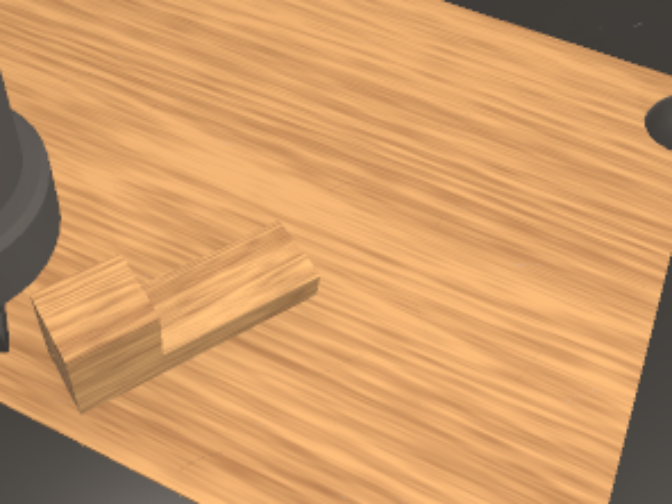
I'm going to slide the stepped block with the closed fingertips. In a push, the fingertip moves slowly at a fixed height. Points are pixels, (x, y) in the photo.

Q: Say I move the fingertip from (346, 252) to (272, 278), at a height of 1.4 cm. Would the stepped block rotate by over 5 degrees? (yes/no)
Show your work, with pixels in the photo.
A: In the photo, it goes mostly left.
The center of mass is at (153, 317).
The push's line passes through the center of mass.
Pushing left, through the center of mass, slides it with almost no turn.
Answer: no
